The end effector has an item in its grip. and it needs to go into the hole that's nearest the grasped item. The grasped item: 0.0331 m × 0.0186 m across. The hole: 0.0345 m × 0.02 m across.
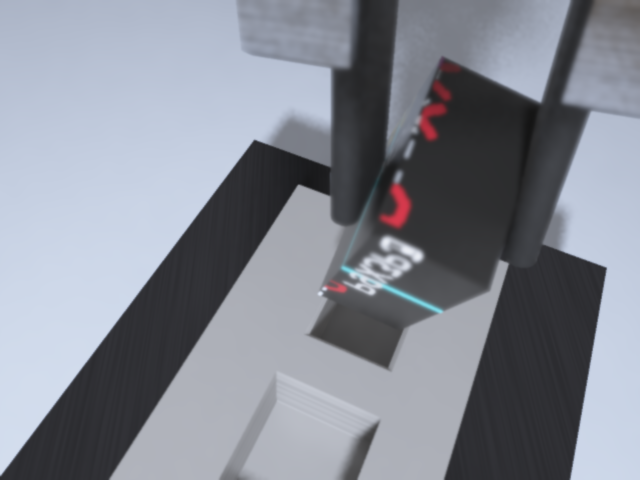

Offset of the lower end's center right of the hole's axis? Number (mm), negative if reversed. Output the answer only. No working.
-0.4

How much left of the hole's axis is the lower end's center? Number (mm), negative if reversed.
0.4

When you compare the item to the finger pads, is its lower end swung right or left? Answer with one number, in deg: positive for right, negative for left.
-20

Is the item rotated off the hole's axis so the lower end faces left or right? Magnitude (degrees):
Left, 12°

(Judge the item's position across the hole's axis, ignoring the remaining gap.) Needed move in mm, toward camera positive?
-1.3 mm

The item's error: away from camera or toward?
Toward the camera.

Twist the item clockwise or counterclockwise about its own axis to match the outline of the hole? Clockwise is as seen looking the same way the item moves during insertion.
Clockwise

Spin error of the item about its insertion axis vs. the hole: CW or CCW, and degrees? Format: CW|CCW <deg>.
CCW 4

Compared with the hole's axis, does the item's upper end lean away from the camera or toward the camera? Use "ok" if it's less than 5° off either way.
Toward

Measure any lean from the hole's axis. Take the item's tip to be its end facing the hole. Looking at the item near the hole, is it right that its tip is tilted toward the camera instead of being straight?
No
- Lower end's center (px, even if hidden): [384, 243]
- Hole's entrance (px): [374, 291]
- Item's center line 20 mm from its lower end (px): [416, 213]
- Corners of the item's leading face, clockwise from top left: [373, 165], [444, 197], [397, 328], [320, 293]
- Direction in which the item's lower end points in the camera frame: [-0.18, 0.28, 0.94]
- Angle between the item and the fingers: 31°
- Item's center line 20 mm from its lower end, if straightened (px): [400, 181]
